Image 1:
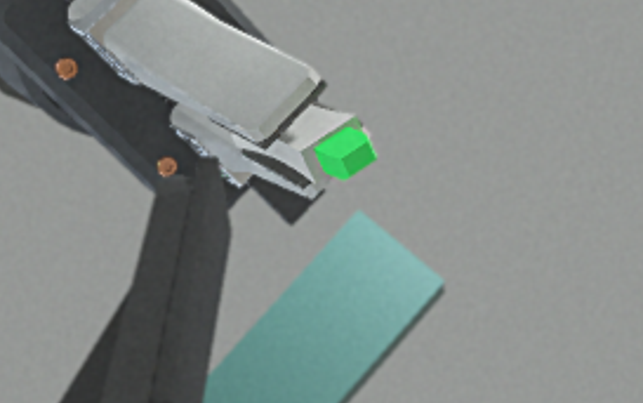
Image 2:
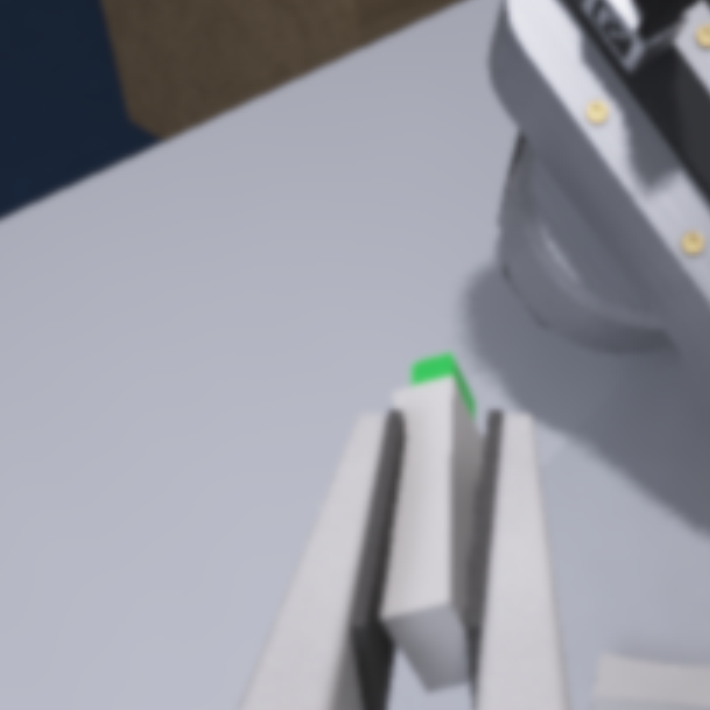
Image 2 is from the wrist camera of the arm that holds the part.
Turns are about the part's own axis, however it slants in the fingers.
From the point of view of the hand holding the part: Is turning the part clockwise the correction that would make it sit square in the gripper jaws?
Yes

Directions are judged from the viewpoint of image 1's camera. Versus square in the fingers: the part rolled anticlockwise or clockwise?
Clockwise
